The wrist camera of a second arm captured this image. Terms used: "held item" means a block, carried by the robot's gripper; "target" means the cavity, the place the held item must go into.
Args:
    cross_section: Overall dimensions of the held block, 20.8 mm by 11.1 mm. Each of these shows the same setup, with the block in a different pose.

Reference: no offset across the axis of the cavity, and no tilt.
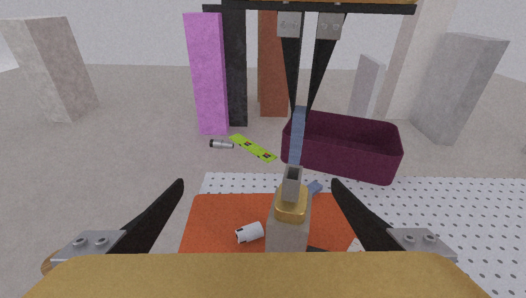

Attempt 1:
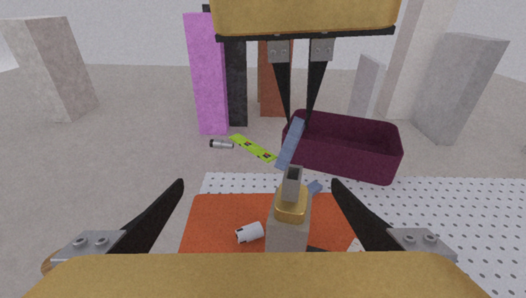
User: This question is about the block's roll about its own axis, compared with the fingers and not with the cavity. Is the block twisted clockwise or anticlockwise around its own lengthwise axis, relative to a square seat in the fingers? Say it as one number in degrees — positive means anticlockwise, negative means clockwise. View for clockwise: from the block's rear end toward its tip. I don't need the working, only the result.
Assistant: -8
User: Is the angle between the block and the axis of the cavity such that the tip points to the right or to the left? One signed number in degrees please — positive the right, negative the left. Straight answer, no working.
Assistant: -17
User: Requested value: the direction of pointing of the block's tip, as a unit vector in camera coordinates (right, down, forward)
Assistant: [-0.37, 0.92, 0.12]
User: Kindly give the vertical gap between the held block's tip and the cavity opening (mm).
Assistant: 8.6

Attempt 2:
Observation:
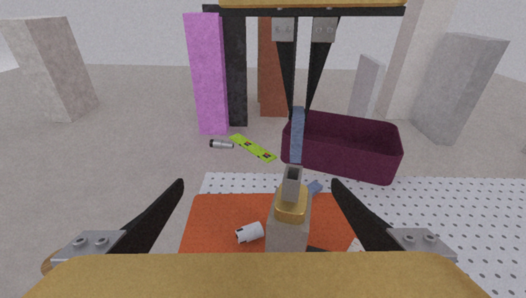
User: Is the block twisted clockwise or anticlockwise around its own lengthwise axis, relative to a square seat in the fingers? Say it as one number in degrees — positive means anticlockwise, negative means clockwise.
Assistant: 8
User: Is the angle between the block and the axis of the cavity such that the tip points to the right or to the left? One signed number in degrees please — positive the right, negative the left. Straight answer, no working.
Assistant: 2
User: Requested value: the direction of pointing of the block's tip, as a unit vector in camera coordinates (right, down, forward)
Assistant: [0.02, 0.84, 0.55]
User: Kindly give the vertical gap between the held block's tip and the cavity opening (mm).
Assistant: 14.7

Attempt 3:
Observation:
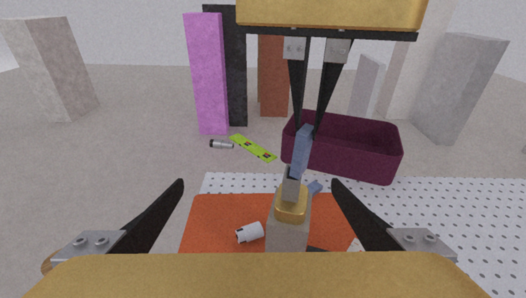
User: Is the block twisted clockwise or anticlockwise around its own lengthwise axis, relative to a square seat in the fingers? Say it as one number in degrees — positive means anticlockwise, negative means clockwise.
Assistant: -13
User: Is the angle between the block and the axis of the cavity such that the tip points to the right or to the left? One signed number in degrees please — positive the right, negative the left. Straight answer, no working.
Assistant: -3
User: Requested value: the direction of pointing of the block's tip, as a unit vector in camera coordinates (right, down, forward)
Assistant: [-0.05, 0.79, 0.61]
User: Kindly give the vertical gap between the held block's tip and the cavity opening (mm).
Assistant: 1.0

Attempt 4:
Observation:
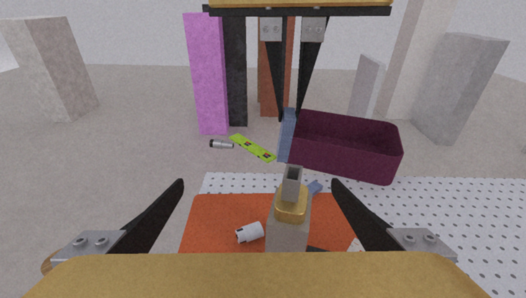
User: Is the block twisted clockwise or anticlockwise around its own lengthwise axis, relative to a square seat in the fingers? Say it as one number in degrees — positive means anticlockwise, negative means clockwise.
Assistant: 11
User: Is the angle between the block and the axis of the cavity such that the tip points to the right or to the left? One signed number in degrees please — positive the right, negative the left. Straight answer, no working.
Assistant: -5
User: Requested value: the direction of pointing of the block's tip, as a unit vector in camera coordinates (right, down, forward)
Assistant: [-0.08, 0.75, 0.66]
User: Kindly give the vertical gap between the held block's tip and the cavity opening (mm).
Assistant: 14.5

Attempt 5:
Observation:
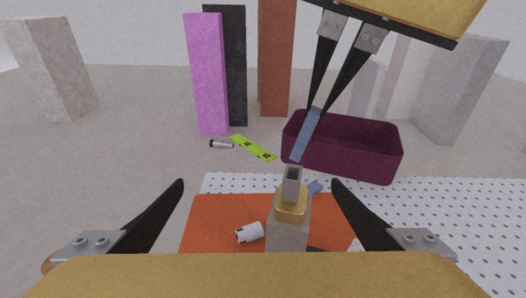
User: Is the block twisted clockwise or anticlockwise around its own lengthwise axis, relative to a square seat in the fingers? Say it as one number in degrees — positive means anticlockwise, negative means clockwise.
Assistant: 0
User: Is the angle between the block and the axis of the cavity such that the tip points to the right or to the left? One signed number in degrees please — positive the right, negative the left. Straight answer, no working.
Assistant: -14
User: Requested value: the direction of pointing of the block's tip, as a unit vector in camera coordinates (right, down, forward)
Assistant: [-0.26, 0.77, 0.58]
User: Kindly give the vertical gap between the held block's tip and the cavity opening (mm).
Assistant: 18.2

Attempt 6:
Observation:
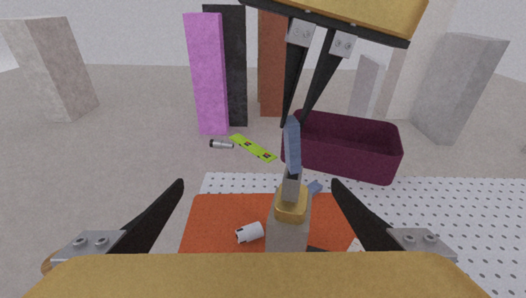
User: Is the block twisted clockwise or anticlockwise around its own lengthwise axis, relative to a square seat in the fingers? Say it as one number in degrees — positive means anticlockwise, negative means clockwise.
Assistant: 10
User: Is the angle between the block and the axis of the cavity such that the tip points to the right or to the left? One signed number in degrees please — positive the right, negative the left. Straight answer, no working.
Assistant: 8
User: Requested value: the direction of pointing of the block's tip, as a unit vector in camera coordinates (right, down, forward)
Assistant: [0.11, 0.85, 0.51]
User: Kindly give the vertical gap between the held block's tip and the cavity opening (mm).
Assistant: 10.3

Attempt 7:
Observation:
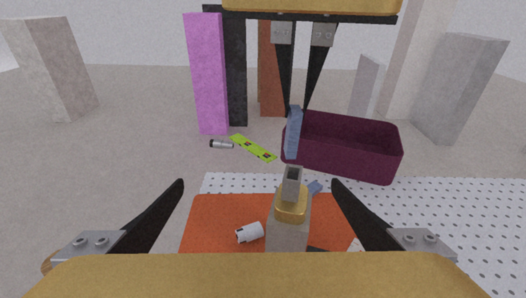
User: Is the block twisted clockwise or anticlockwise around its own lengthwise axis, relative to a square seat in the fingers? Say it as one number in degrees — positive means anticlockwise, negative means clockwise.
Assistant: 16
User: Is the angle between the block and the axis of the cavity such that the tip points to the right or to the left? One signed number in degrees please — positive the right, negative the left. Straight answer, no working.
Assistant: -2
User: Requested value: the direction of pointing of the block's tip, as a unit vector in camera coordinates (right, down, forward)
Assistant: [-0.05, 0.83, 0.55]
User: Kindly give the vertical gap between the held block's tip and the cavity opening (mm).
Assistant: 11.3
